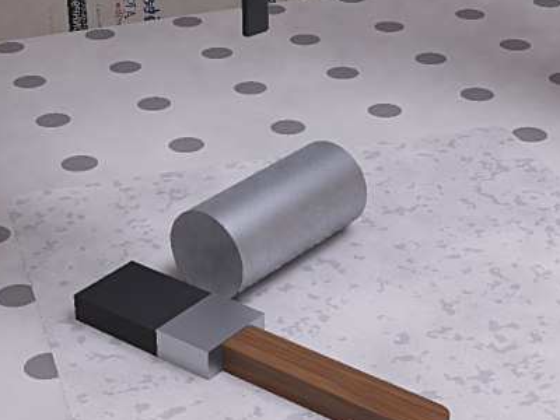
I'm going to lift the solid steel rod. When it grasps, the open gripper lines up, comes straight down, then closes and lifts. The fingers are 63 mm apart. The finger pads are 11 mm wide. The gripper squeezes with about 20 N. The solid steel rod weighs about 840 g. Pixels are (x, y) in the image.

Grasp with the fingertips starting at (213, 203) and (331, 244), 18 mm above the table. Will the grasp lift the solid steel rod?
Yes
